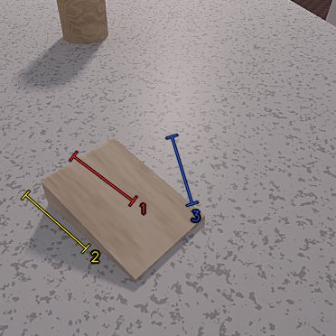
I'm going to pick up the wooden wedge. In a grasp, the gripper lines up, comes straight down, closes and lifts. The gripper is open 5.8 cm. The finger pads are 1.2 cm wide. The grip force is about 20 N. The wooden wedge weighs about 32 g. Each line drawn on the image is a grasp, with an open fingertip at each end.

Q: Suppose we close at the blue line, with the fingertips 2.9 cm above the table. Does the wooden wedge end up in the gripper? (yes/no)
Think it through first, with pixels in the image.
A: Open fingertips: (171, 136) and (192, 203)
Way in: clear.
Between the pads: nothing. They close 2.0 cm short of it.
Answer: no
